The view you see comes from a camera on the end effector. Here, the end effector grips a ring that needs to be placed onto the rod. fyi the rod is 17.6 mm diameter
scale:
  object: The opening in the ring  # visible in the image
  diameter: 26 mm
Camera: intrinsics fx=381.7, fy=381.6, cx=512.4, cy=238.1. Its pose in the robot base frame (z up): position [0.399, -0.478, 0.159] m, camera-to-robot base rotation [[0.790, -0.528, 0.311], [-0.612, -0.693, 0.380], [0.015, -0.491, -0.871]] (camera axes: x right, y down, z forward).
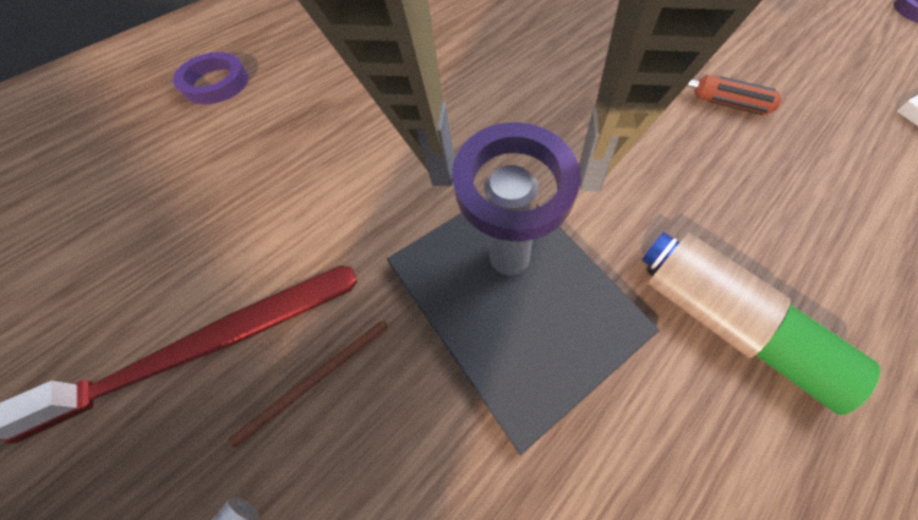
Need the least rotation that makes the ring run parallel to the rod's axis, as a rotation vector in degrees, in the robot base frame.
[-4, 1, 0]

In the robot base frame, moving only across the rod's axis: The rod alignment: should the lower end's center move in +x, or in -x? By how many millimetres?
1.2 mm +x

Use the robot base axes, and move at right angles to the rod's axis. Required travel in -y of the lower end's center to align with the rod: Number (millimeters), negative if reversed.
-3.5

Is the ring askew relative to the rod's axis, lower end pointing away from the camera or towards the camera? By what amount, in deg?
4° away

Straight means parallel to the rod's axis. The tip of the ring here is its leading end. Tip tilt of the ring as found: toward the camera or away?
As found, the tip is tilted 4° away from the camera.

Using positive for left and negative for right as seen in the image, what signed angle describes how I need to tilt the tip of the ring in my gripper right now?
-2°

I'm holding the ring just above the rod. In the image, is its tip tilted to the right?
No

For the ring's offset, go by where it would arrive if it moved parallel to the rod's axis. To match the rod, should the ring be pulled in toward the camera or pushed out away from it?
Pushed out

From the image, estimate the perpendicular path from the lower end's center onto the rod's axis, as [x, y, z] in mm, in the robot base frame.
[1.2, 3.5, 0.0]

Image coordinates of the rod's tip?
(511, 181)

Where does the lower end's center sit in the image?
(515, 187)

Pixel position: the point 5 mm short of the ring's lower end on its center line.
(516, 178)

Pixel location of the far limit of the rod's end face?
(511, 165)

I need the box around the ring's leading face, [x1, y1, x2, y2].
[454, 139, 575, 242]

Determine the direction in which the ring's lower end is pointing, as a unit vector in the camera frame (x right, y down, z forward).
[-0.05, 0.43, 0.90]

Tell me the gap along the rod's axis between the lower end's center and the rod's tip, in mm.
1.6

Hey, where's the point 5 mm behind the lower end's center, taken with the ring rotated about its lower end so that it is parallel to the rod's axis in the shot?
(515, 177)

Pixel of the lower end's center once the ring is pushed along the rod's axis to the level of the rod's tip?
(515, 190)
